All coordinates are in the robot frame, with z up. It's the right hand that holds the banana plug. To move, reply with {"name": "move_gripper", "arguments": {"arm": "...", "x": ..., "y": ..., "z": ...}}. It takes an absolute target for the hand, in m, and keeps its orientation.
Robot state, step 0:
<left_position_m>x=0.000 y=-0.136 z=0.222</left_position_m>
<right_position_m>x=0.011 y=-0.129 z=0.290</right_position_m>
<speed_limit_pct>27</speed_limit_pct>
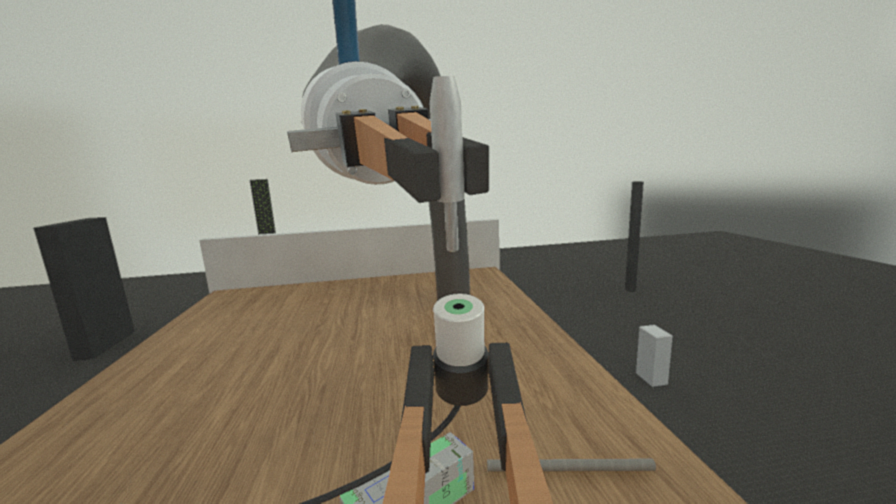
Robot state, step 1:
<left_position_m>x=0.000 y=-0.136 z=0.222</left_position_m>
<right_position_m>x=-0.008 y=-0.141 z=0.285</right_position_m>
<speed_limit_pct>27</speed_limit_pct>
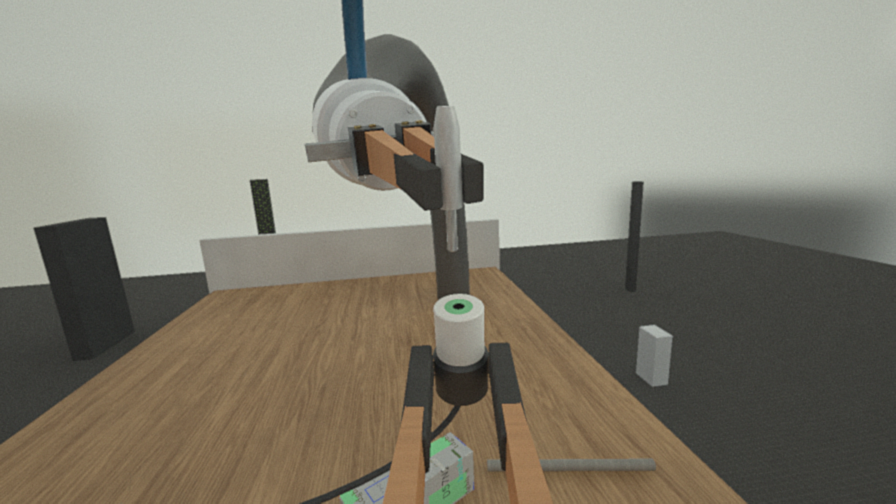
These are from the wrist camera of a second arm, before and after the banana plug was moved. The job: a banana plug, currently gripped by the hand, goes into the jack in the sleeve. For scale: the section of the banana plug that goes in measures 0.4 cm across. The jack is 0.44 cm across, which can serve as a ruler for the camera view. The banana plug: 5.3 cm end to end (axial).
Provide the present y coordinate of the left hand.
-0.136
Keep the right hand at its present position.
{"name": "move_gripper", "arguments": {"arm": "right", "x": -0.008, "y": -0.141, "z": 0.285}}
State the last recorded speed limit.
27%
